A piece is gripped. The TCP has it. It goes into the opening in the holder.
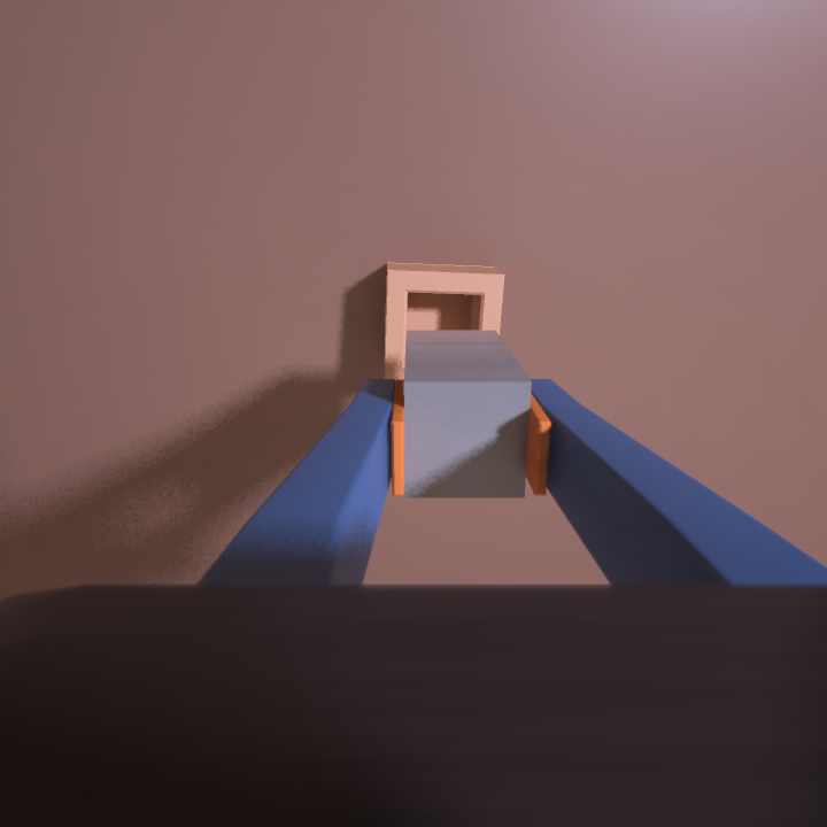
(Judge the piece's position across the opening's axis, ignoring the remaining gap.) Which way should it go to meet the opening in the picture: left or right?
Right
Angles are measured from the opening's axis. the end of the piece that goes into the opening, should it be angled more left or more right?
left
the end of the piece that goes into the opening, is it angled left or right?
right
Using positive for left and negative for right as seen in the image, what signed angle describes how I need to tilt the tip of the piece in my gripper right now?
2°
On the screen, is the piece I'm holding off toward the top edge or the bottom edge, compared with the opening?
bottom
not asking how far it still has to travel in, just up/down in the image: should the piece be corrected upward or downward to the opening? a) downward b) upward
b
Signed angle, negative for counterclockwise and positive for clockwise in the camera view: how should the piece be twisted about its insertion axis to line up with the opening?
2°
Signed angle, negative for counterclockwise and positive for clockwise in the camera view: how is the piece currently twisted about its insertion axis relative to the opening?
-2°
